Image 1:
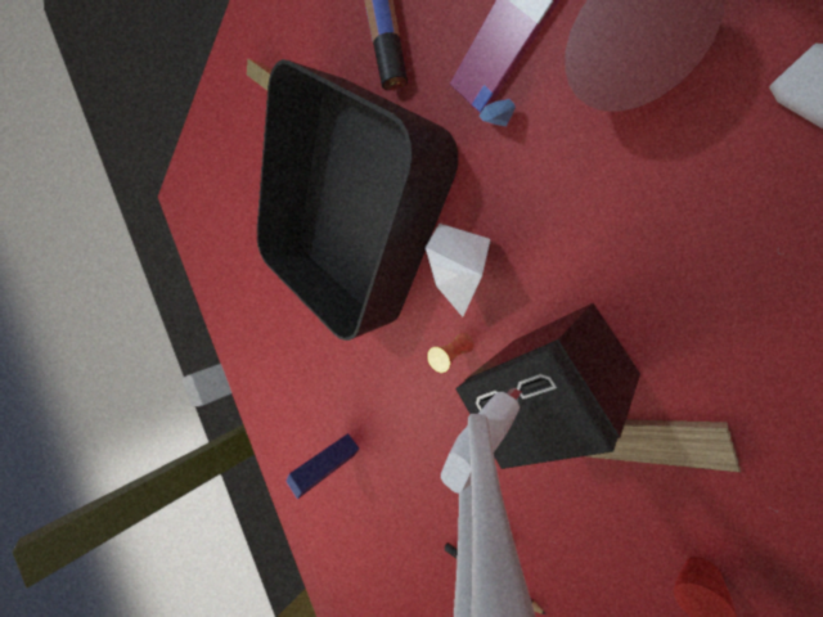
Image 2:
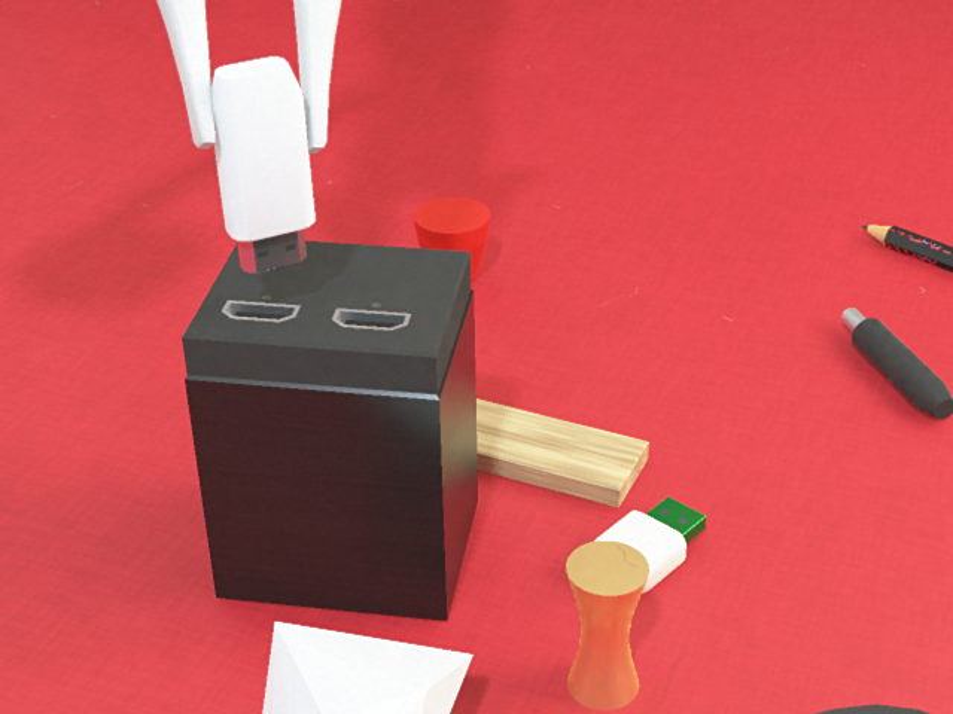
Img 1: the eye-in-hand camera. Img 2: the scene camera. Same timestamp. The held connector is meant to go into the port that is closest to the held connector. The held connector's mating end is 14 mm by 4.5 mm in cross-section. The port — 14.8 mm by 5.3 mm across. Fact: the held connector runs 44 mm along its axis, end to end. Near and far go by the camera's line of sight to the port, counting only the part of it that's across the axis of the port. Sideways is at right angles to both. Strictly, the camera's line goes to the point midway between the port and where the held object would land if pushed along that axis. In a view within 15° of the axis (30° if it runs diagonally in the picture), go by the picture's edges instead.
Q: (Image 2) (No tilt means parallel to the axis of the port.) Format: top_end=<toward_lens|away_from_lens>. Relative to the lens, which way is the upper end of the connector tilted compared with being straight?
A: top_end=away_from_lens
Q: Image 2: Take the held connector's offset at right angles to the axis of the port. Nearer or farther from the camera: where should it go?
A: farther
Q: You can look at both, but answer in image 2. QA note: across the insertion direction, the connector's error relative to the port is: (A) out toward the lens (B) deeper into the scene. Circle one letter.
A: A
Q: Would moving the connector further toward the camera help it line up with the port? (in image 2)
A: No
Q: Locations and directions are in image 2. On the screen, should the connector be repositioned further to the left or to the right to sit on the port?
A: It should be repositioned further to the left.
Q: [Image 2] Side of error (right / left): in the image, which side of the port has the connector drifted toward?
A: Right
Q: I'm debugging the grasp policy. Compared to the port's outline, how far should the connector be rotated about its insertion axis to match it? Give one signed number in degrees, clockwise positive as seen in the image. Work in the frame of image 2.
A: 34°
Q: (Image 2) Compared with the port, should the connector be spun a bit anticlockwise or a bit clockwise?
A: clockwise
